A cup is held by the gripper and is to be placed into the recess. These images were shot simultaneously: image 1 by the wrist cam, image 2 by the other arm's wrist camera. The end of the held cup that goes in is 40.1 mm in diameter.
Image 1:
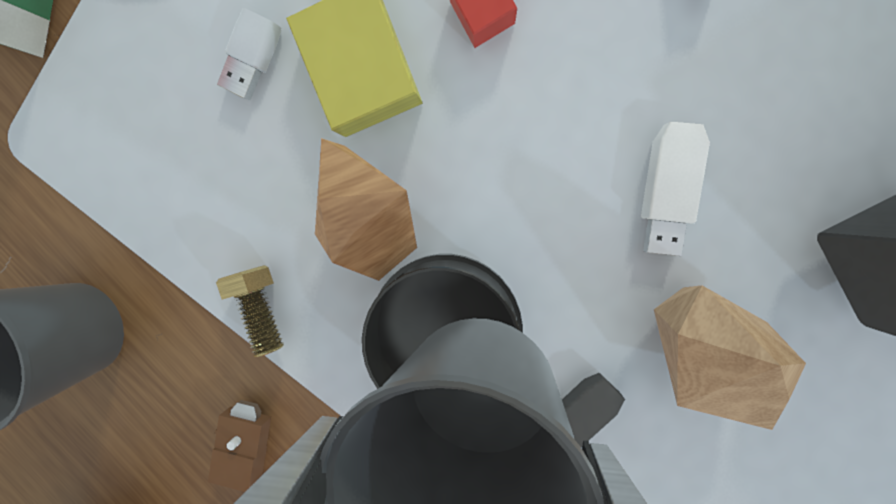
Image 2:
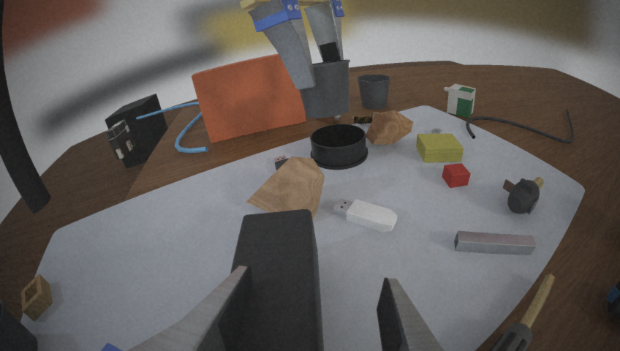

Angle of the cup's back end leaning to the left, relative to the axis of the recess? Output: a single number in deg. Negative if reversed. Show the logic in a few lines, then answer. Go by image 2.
Leading end at [327, 111]
30 mm back along its center line: [323, 79]
If it were straight, that would be at [324, 79]
The difference has a component of 1.5 px to the left
At about 1.16 px/mm, that's 1.5 / 1.16 = 1.3 mm
Its back end leans asin(1.3 / 30) = 2° that way, so its leading end points to the right
Answer: 2
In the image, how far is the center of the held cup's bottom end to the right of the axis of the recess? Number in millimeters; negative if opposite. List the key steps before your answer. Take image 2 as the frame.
Leading end at [327, 111], recess at [337, 134]
Gap along the axis ≈ 29.6 mm
Pushed straight in, it lands at [330, 140]
Its miss has a component of 7.6 px to the left
Scale that way ≈ 1.03 px/mm
Offset = 7.6 / 1.03 = 7.4 mm
Answer: -7.4
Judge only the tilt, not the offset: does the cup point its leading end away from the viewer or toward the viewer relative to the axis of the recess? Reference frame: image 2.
Toward
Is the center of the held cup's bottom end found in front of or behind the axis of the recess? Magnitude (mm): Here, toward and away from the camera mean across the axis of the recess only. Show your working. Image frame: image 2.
Image 2: leading end at [327, 111], recess at [337, 134]
Image 1: leading end at [480, 388], recess at [439, 346]
Let g be the gap along the axis, d the offset away from image 2's camera, and s the offset to the right in image 2
s ≈ -7.4 mm
In image 2 it looks 21.4 mm out along the axis: 0.9 g + 0.43 d + 0.01 s = 21.4
In image 1 it looks 14.2 mm across the axis (right is positive): -0.72 d - 0.69 s = 14.2
Solving: g = 29.9 mm, d = -12.6 mm
Answer: 12.6 mm in front
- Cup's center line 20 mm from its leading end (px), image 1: [470, 432]
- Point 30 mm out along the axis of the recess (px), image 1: [427, 382]
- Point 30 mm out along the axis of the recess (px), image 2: [335, 106]
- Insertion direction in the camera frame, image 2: [0.12, 0.82, 0.56]
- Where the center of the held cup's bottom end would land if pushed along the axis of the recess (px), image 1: [482, 351]
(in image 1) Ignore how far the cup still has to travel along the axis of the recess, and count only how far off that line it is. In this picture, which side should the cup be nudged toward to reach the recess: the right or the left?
It should be nudged toward the left.
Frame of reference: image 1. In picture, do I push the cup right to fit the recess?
No
